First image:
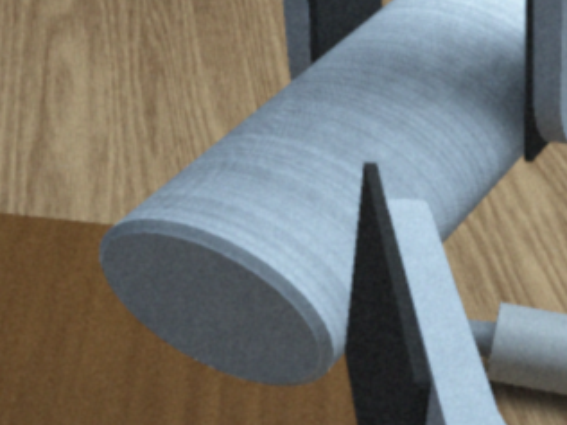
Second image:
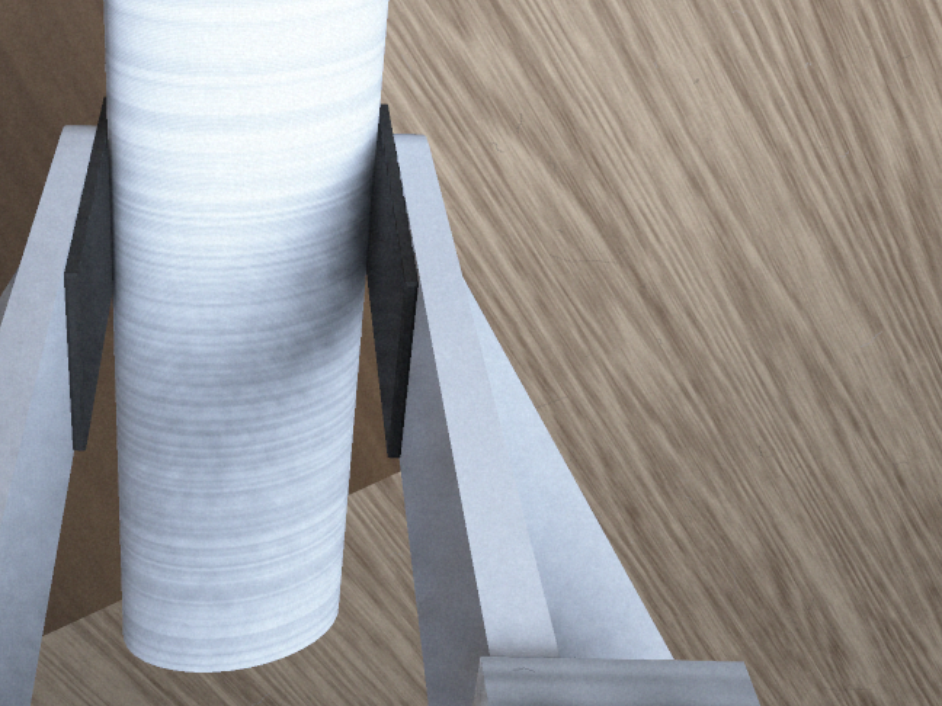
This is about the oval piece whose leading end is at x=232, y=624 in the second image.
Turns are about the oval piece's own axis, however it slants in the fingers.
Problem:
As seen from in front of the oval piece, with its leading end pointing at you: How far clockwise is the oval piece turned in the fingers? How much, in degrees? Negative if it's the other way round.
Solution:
+16

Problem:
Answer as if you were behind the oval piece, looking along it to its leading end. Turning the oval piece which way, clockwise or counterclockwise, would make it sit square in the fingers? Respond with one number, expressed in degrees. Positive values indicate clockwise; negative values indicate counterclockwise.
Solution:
+16

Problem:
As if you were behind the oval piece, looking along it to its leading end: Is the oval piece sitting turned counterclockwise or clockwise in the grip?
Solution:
counterclockwise

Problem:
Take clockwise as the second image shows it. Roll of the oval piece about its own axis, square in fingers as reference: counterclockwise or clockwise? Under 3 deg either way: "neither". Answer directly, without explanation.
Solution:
counterclockwise
